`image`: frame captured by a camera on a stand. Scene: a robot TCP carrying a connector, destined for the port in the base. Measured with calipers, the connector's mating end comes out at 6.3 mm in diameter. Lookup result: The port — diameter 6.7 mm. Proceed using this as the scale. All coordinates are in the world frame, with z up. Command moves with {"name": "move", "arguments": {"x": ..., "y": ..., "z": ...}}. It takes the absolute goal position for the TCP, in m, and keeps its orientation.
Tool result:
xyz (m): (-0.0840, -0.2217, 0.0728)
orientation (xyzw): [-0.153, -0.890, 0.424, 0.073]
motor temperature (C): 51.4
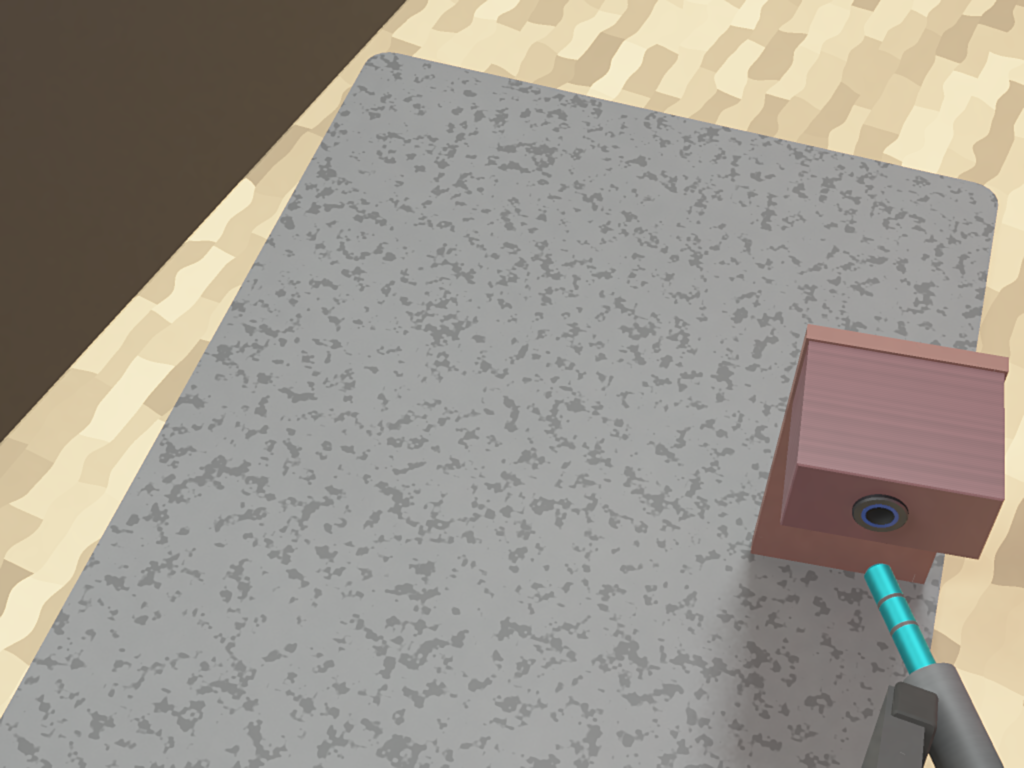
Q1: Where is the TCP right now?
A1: (-0.0840, -0.2217, 0.0728)
